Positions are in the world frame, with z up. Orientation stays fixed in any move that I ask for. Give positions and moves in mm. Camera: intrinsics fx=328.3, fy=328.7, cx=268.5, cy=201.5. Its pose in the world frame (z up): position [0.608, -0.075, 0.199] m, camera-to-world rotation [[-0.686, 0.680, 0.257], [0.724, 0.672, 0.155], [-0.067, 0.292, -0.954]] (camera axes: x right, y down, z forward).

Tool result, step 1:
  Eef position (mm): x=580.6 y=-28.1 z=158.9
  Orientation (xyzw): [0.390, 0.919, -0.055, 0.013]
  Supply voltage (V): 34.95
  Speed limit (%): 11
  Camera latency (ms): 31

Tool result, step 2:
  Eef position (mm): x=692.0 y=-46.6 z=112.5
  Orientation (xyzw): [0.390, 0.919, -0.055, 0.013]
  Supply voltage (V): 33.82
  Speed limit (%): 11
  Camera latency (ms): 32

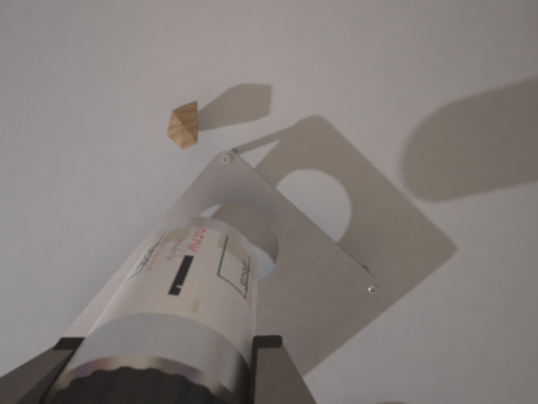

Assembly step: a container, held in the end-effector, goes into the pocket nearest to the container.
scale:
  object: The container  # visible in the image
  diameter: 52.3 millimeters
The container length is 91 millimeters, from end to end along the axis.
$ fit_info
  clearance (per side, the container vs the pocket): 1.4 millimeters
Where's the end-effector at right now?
x=692.0 y=-46.6 z=112.5

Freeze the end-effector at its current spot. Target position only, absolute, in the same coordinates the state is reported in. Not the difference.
x=692.0 y=-46.6 z=112.5

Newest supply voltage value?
33.82 V
